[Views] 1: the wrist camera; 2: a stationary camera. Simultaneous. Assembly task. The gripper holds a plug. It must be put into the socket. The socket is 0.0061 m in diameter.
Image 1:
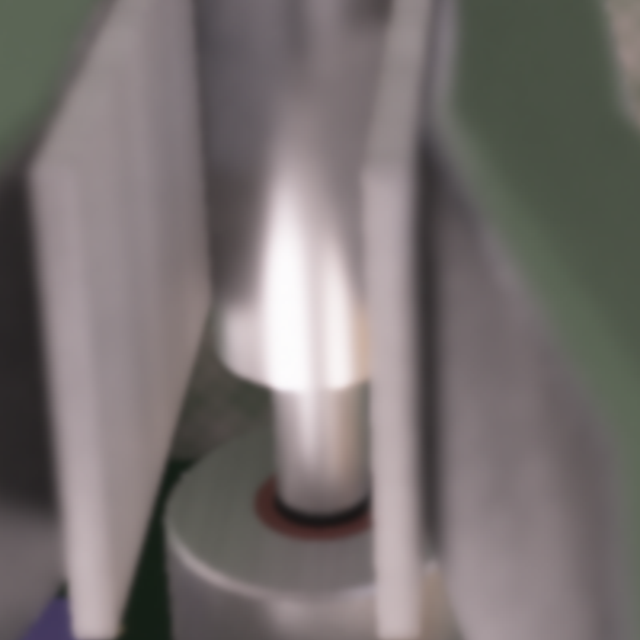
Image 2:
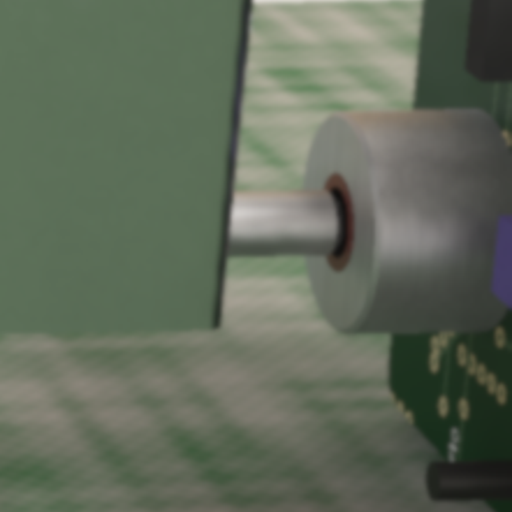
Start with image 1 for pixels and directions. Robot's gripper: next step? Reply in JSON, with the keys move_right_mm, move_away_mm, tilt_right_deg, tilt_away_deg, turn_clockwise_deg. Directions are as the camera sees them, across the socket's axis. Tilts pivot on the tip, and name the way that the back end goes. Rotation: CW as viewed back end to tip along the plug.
{"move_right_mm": 0.0, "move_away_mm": 0.0, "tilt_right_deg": 0, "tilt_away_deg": 0, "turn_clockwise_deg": 0}

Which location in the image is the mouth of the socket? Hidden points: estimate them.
(324, 499)

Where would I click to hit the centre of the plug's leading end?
(324, 497)

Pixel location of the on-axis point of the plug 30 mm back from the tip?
(304, 26)

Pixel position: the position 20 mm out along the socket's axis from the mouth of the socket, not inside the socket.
(311, 195)

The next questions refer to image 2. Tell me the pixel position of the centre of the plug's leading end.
(335, 222)

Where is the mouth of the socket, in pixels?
(337, 222)

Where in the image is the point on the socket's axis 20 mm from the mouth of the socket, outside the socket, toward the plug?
(101, 226)

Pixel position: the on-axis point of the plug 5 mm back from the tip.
(276, 223)

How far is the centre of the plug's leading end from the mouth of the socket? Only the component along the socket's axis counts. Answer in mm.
0.2 mm

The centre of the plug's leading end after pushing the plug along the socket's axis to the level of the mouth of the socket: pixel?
(337, 222)

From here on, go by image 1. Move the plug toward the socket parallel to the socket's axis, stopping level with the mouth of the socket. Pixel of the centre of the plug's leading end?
(324, 499)
